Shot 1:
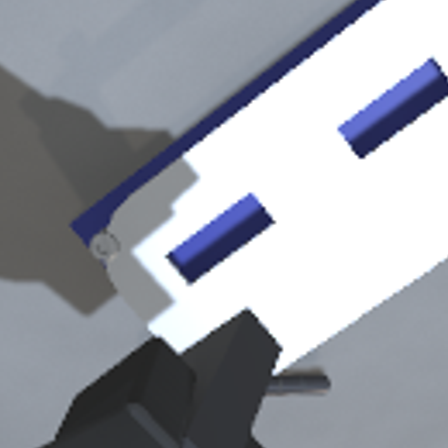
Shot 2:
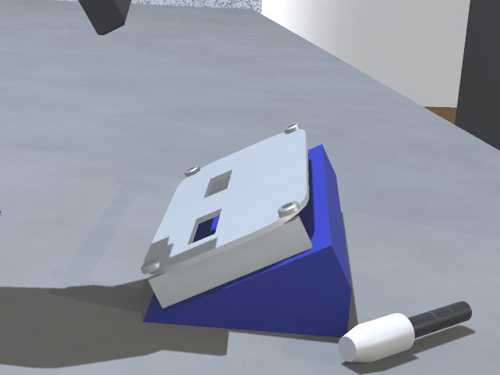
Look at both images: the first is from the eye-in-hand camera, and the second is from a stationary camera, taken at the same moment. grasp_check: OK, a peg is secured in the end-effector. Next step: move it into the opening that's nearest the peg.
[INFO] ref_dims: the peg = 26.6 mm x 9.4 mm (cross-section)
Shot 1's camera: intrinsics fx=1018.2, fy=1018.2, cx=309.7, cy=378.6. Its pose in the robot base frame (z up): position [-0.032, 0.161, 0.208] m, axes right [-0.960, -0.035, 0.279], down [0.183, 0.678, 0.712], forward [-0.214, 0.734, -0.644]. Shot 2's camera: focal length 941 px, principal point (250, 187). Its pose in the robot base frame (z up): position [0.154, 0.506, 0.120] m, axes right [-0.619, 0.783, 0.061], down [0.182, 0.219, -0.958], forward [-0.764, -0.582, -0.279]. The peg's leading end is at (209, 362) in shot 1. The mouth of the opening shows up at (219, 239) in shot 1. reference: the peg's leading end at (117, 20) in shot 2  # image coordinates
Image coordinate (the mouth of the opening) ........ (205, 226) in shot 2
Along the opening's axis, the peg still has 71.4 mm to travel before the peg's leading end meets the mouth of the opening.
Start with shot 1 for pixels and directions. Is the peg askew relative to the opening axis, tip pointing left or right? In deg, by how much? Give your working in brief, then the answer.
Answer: Tip at (209, 362)
10 mm back along its center line: (195, 390)
If it were straight, that would be at (204, 386)
The difference has a component of 7.6 px left
At about 6.01 px/mm, that's 7.6 / 6.01 = 1.3 mm
Its back end leans asin(1.3 / 10) = 7° that way, so its tip points right
=> Right, 7°
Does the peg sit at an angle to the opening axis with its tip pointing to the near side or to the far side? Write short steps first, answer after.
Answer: Tip at (209, 362)
10 mm back along its center line: (195, 390)
If it were straight, that would be at (204, 386)
The difference has a component of 6.5 px to the far side
At about 5.38 px/mm, that's 6.5 / 5.38 = 1.2 mm
Its back end leans asin(1.2 / 10) = 7° that way, so its tip points to the near side
=> Near side
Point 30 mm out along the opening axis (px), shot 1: (208, 281)
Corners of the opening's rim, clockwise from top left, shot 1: (163, 256), (251, 190), (276, 222), (189, 286)
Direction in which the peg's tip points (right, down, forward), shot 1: [0.15, -0.49, 0.86]
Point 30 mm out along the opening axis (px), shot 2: (165, 144)
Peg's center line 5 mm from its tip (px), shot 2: (109, 6)
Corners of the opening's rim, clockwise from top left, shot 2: (196, 218), (221, 208), (214, 233), (187, 245)
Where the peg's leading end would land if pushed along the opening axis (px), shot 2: (213, 220)
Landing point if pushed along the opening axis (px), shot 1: (236, 241)
